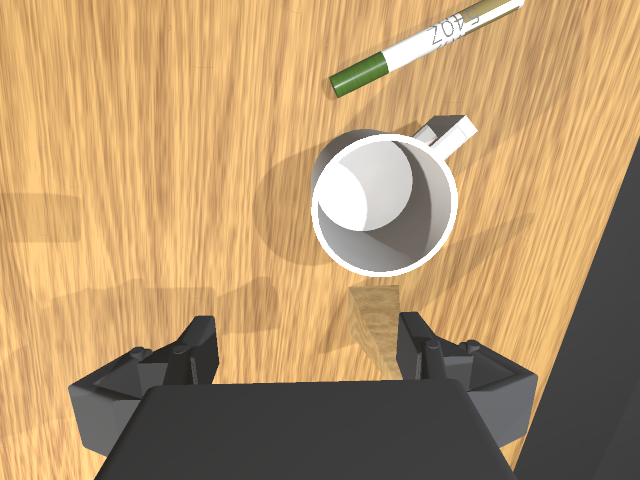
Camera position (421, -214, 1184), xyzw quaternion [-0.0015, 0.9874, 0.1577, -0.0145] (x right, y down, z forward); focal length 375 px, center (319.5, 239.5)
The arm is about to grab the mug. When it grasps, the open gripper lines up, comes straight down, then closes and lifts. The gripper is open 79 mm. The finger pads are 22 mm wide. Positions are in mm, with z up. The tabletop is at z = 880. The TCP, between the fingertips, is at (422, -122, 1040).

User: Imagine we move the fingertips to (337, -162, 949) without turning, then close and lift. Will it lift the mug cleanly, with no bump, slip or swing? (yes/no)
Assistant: yes

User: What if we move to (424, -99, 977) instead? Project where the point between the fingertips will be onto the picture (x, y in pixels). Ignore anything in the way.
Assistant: (303, 312)

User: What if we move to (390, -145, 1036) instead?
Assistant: (381, 286)

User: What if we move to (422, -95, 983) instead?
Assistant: (308, 323)

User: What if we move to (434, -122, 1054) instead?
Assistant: (277, 357)

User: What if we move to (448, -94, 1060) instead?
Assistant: (243, 425)

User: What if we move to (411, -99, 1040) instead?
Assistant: (331, 381)

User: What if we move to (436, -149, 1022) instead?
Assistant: (276, 264)

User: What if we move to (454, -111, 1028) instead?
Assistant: (240, 344)
